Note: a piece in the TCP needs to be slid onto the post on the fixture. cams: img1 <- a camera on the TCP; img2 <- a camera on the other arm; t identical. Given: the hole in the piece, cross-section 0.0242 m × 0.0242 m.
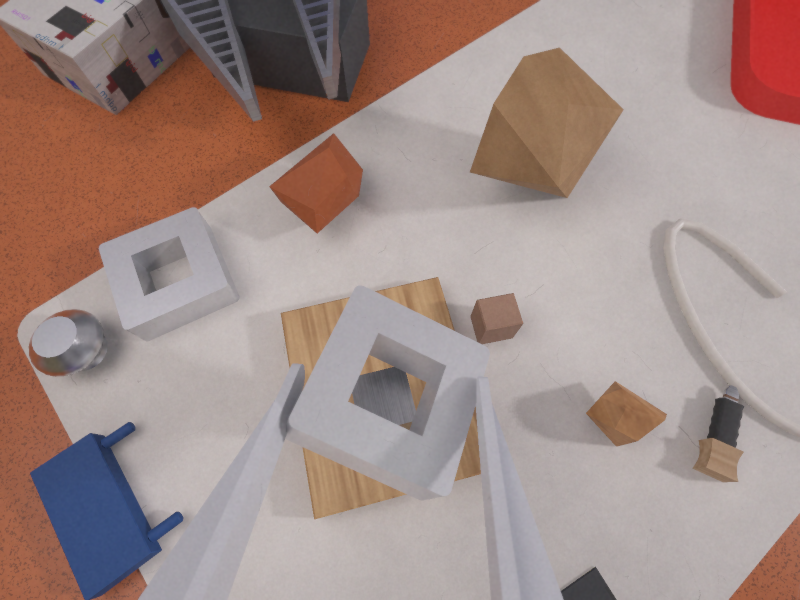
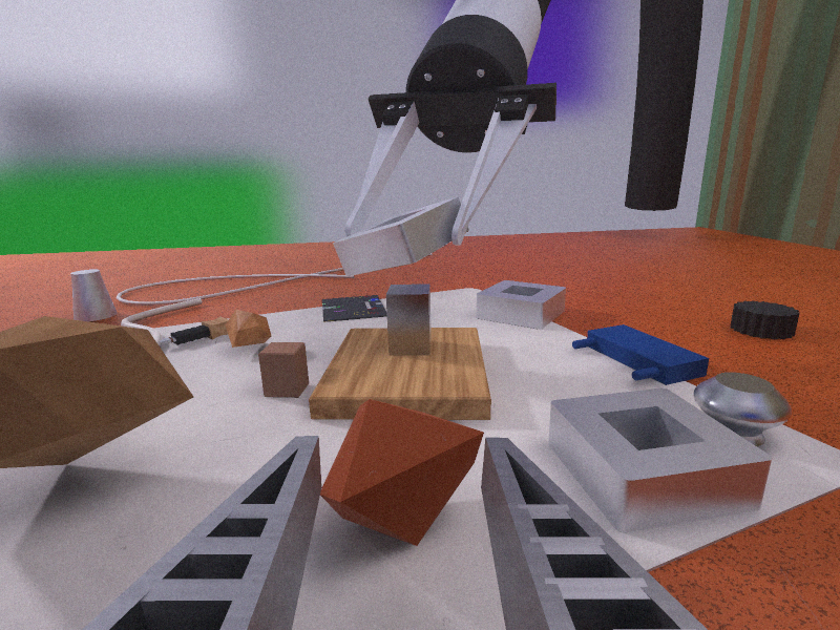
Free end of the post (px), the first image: (383, 398)
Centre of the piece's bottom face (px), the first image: (383, 398)
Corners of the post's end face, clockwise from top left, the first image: (348, 377), (403, 364), (418, 420), (360, 434)
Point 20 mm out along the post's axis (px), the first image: (380, 387)
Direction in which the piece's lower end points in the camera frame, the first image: [-0.30, 0.43, 0.85]
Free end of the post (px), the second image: (408, 289)
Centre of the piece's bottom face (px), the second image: (408, 253)
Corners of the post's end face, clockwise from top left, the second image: (390, 284), (430, 284), (428, 294), (385, 294)
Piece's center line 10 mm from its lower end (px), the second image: (401, 235)
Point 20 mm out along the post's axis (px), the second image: (407, 251)
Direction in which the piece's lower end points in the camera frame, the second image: [0.33, 0.90, 0.27]
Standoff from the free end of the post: 18 mm
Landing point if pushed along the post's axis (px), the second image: (409, 287)
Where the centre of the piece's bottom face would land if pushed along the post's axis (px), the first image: (385, 407)
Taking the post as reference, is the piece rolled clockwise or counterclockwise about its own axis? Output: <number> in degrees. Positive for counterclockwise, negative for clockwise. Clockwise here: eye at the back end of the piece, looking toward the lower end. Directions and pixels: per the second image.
-36
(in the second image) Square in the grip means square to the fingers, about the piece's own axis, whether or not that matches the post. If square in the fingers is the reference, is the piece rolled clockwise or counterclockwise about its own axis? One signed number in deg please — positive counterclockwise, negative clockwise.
-16
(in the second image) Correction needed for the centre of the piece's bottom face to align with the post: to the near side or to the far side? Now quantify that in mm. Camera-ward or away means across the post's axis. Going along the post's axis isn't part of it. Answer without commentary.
3 mm to the near side
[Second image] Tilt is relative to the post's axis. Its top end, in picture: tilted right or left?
left
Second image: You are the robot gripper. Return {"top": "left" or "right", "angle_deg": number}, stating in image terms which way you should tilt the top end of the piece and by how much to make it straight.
{"top": "right", "angle_deg": 18}
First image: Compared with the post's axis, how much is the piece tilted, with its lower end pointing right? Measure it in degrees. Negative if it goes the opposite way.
-17
